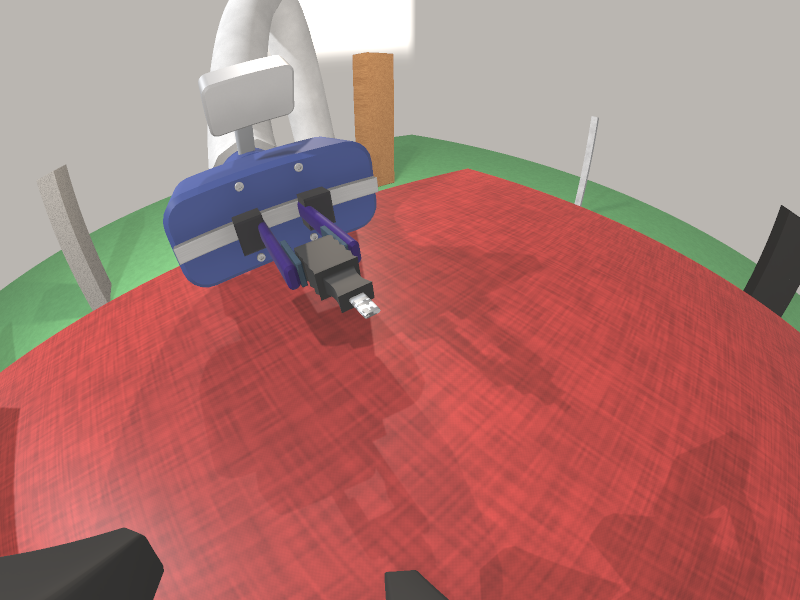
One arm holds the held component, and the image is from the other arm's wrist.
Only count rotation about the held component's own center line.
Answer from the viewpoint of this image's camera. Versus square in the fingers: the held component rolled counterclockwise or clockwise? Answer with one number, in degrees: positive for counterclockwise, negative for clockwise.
0
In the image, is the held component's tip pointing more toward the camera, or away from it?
toward
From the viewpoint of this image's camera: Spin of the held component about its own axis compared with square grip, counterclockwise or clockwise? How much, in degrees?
0°
